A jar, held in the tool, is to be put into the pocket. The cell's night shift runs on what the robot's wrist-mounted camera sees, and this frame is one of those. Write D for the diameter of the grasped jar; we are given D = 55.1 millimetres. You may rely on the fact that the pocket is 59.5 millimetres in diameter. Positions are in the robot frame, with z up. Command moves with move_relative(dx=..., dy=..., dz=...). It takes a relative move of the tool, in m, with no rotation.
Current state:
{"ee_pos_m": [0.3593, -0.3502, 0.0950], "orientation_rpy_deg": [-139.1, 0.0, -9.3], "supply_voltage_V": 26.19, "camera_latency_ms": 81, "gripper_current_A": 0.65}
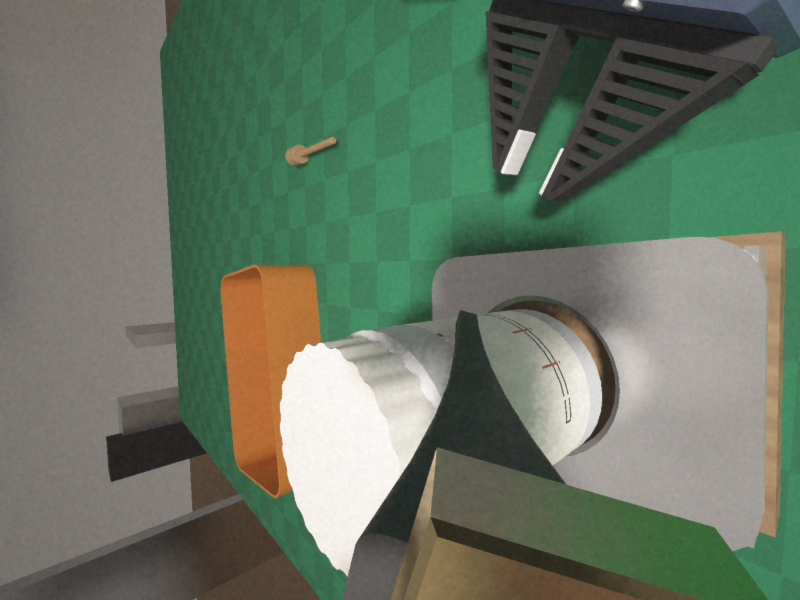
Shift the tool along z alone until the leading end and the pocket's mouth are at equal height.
move_relative(dx=0.0000, dy=0.0000, dz=-0.0061)
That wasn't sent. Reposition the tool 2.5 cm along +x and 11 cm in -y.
move_relative(dx=0.0250, dy=-0.1100, dz=0.0000)
